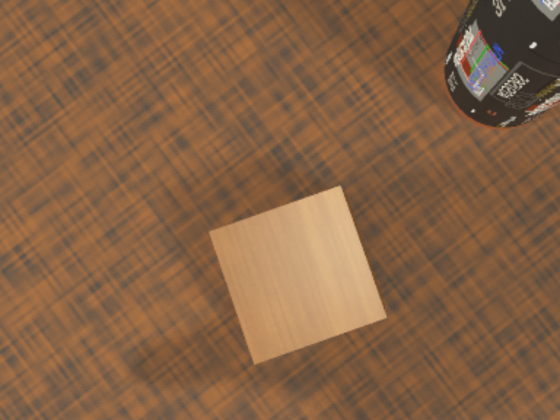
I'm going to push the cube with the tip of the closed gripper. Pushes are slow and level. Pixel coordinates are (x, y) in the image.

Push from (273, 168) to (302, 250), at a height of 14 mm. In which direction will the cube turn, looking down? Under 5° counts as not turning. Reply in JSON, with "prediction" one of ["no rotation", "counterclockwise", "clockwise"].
{"prediction": "no rotation"}
